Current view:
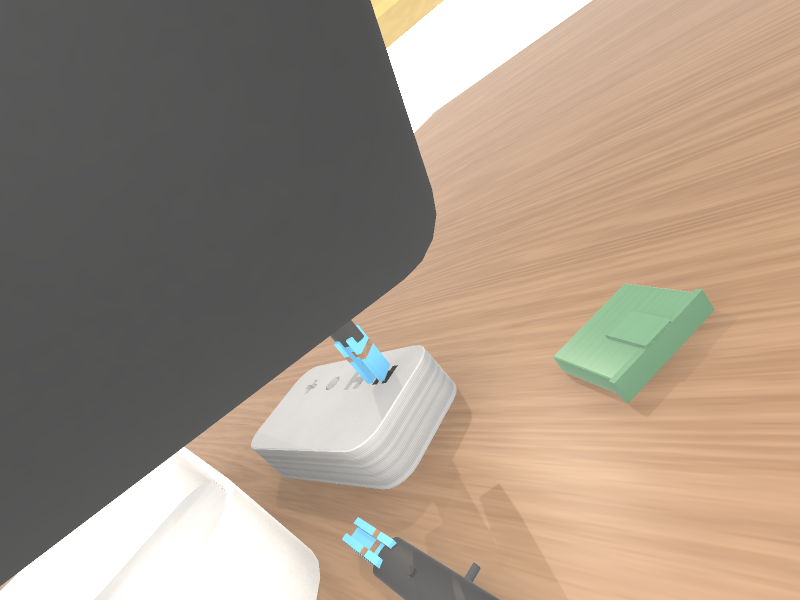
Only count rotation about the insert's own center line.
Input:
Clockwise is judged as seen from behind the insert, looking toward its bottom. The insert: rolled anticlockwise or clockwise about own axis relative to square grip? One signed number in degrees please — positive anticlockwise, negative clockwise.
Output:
-31
